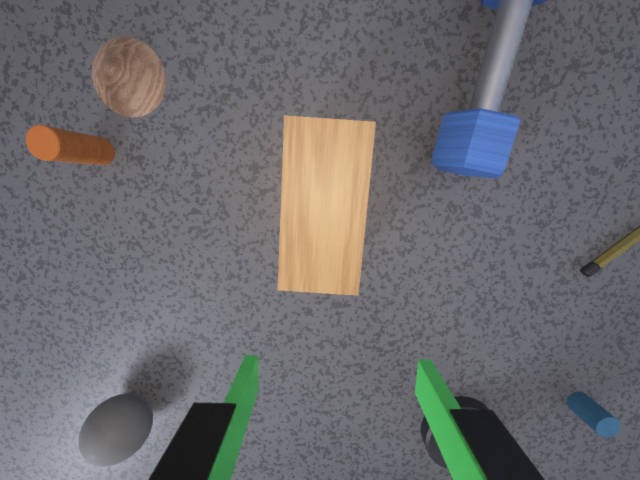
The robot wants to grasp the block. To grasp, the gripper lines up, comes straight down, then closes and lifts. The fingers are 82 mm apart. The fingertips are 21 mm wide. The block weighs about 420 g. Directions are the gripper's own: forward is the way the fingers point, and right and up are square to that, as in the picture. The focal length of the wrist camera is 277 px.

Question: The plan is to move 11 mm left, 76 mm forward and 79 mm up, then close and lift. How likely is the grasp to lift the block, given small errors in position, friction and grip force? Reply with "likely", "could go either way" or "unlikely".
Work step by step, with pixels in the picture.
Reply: Open fingertips: [264, 207] and [376, 210]
Their height above the table: 88 mm
Way in: clear.
The fingers overlap it by 4 mm from their tips.
Width at the pads: 62 mm
Once gripped, the pads press on it head-on.
Weight: about 420 g
Center of mass: [323, 206], 1 mm horizontally from the middle of where it's gripped
The pads can hold that.
Answer: likely
